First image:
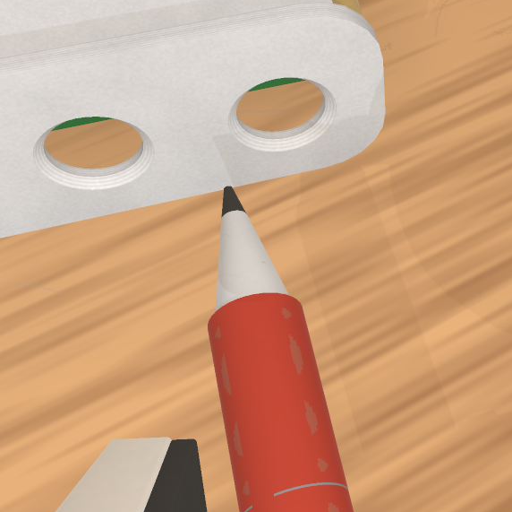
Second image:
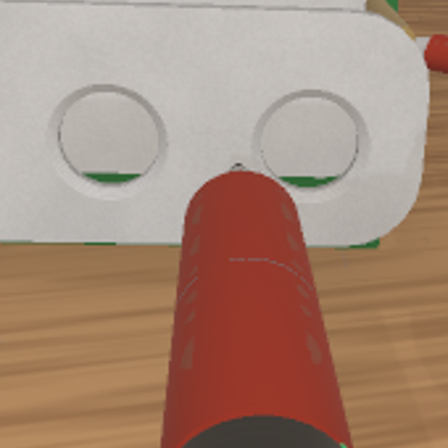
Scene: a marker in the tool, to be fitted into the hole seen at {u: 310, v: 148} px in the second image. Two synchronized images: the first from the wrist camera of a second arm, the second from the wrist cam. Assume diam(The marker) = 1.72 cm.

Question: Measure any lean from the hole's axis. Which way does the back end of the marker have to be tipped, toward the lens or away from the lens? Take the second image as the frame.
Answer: Away from the lens

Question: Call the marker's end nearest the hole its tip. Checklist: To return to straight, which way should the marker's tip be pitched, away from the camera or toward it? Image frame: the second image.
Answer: The tip should be pitched 2° toward the camera.

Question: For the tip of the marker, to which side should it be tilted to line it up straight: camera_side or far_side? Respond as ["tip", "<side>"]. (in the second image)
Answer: ["tip", "camera_side"]

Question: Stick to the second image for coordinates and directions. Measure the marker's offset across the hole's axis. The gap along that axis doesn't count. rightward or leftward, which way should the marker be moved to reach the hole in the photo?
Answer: rightward

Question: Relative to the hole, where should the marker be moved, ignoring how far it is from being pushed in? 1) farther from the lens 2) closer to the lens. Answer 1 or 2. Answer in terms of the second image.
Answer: 1

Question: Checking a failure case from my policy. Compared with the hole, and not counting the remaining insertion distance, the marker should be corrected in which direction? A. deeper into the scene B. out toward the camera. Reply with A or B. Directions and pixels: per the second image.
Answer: A
